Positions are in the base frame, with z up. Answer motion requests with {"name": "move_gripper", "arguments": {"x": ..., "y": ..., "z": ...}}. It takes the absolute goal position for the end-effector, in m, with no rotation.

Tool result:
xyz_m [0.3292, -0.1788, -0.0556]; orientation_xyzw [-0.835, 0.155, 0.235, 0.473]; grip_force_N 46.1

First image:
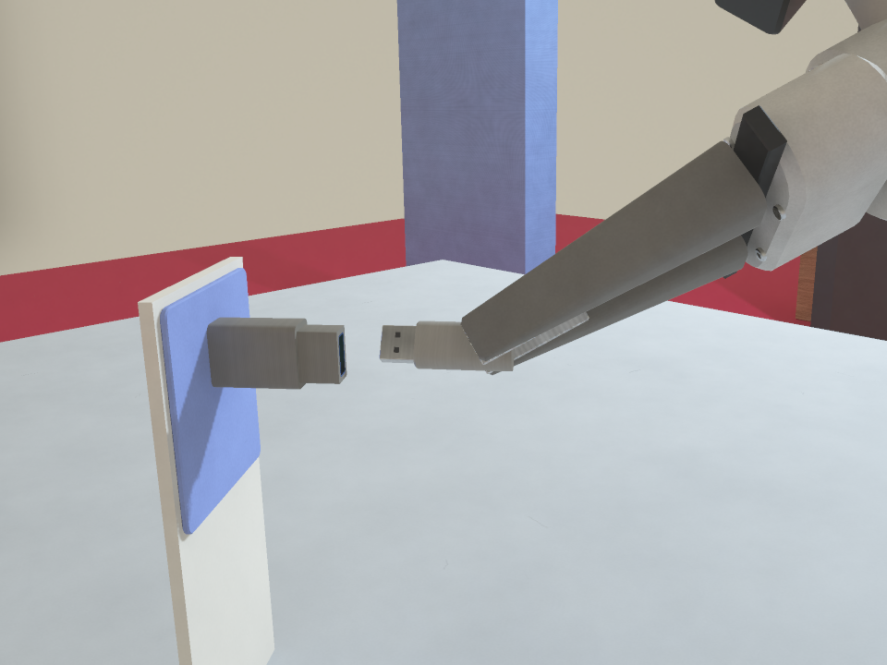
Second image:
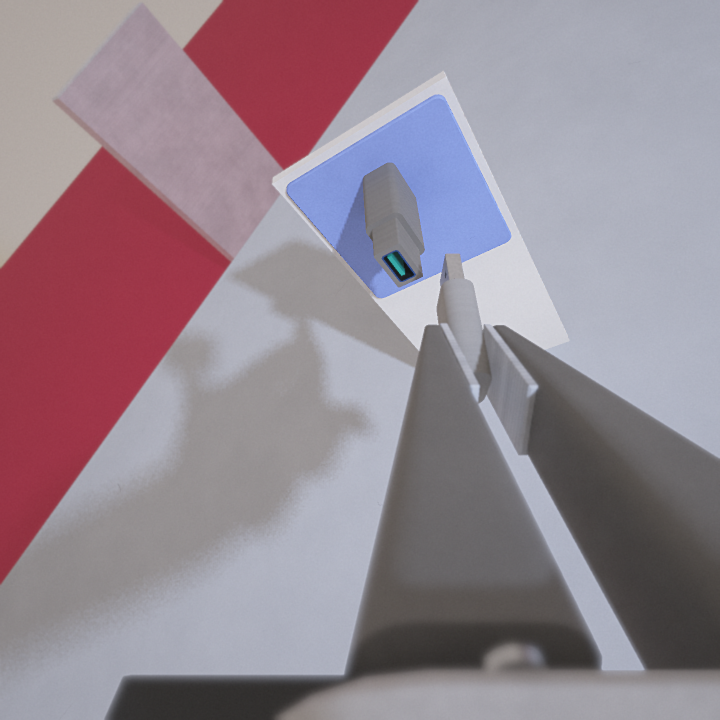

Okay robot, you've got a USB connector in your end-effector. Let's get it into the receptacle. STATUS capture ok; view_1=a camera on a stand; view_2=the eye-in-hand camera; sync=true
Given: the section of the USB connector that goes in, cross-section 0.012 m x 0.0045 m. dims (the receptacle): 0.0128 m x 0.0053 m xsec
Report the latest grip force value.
46.1 N
